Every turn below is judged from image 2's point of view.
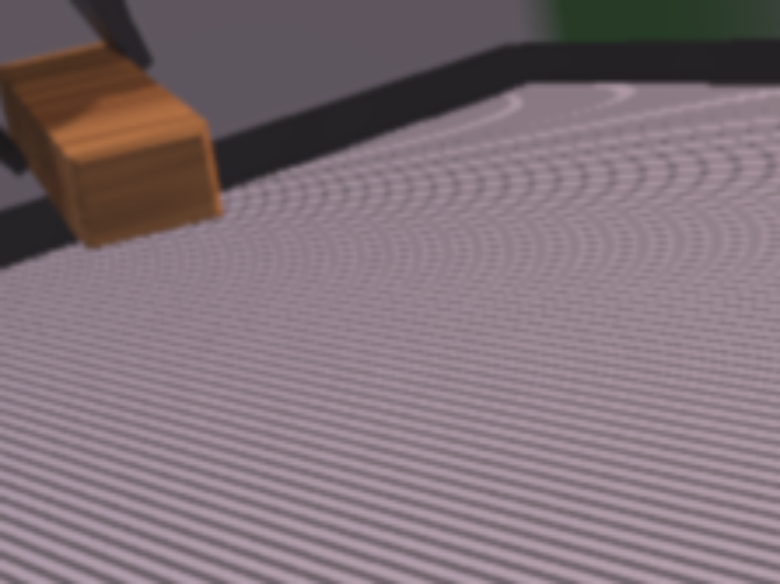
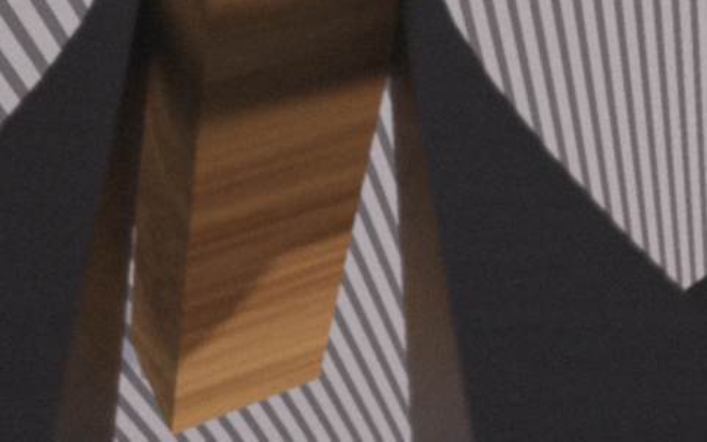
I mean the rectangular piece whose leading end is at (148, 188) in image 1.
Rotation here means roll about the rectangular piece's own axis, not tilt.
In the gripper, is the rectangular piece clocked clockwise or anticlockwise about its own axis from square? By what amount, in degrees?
27° anticlockwise
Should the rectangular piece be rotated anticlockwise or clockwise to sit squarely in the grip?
Clockwise
